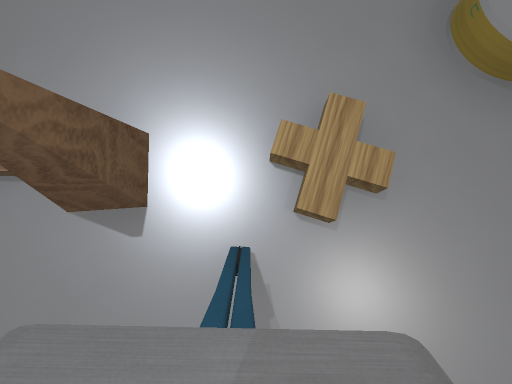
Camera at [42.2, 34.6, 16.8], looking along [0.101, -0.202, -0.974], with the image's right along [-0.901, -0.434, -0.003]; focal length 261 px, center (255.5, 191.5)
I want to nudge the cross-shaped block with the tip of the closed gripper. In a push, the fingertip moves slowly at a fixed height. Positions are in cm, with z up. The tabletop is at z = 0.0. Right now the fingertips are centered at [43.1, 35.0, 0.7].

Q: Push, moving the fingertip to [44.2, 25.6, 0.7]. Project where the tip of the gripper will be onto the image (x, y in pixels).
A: [287, 116]

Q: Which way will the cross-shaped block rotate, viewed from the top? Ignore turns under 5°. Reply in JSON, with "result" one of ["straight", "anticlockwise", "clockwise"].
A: {"result": "clockwise"}

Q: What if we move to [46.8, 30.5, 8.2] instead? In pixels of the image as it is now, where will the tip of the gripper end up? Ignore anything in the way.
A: [193, 96]

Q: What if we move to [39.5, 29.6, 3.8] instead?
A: [346, 185]
